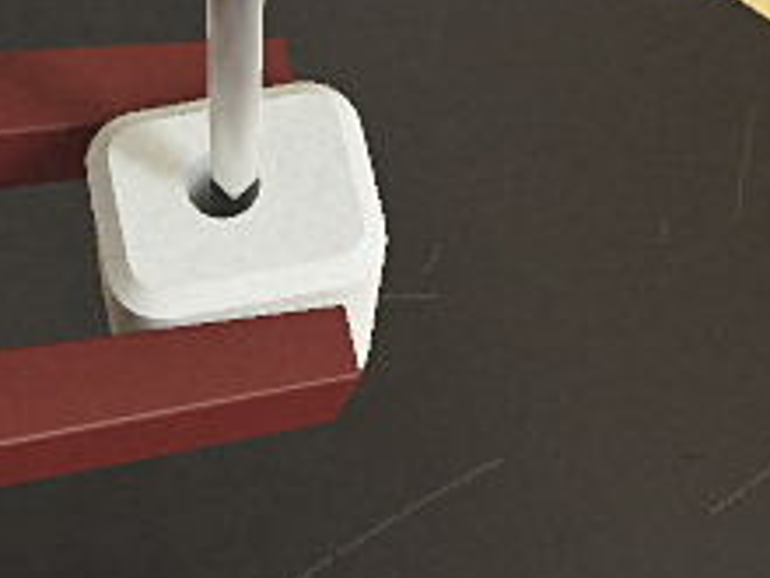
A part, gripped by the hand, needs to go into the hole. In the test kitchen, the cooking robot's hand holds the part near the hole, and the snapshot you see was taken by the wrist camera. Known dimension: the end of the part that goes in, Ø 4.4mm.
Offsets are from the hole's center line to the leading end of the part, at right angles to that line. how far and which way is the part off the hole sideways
1.1 mm right
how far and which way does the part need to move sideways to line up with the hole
1.1 mm left
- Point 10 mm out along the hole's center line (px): (222, 140)
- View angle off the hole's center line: 23°
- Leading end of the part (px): (234, 195)
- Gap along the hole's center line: 2.8 mm
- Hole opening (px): (222, 183)
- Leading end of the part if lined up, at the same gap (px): (222, 171)
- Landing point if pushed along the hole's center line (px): (234, 207)
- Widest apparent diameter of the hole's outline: 75 px
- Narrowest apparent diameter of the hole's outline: 69 px
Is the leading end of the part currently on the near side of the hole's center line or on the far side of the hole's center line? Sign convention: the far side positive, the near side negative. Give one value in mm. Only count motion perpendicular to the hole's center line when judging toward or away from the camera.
-2.4
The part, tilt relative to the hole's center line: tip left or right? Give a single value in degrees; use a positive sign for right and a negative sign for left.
0
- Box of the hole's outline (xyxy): [185, 149, 260, 218]
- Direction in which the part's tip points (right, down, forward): [0.02, 0.39, 0.92]
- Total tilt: 0°
